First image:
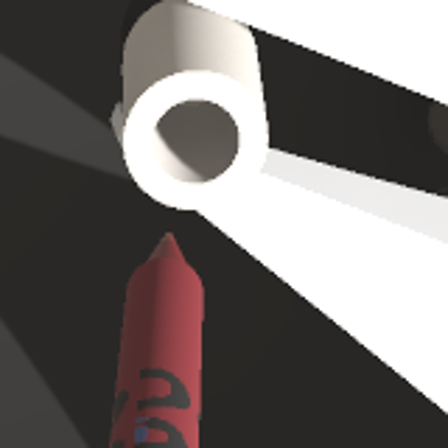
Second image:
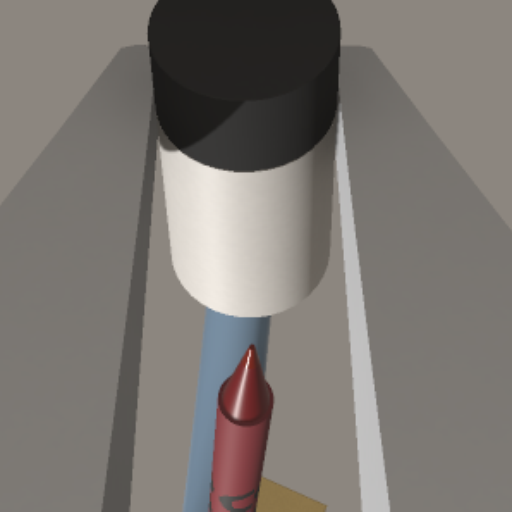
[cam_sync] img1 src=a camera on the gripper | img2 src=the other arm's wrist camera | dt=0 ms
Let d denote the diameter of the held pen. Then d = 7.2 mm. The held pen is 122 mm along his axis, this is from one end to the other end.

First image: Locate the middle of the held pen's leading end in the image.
x=168, y=236
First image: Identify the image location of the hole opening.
x=195, y=142
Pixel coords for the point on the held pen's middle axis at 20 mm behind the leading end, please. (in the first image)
x=163, y=314
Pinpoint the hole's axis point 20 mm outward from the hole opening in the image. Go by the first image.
x=201, y=223
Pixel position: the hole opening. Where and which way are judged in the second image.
x=250, y=246
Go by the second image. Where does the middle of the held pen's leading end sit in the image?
x=252, y=347
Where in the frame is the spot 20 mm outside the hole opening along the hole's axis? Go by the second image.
x=253, y=348
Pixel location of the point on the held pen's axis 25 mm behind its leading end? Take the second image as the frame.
x=242, y=429
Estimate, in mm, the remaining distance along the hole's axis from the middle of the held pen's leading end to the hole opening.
26.7 mm
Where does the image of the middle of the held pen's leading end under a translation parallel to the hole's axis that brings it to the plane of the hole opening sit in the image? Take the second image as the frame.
x=248, y=213
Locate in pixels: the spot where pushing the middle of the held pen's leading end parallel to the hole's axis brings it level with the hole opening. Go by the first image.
x=163, y=126
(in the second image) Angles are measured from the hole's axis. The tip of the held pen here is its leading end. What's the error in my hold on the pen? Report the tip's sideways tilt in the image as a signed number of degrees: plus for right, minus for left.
3.9°
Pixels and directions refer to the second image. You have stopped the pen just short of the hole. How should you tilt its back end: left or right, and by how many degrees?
Right, 3.9°
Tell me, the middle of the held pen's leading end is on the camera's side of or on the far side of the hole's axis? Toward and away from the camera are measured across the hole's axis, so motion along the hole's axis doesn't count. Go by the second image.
far side
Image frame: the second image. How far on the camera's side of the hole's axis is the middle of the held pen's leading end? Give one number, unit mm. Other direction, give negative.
-4.0
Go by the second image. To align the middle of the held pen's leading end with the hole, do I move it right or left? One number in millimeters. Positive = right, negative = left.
0.1
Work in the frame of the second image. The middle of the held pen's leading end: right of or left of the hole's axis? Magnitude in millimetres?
0.1 mm left
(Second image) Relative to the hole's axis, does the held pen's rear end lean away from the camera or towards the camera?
away
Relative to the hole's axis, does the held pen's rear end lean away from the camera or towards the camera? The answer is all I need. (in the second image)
away
